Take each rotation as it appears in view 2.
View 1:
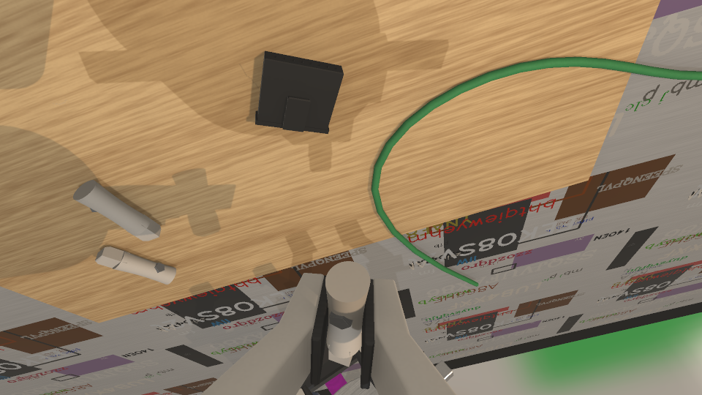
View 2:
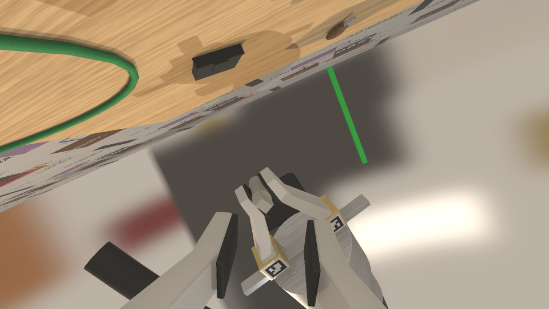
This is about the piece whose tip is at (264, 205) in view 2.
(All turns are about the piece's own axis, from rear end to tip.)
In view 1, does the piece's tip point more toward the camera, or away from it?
away
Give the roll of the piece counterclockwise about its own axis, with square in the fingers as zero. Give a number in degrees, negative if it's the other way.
15
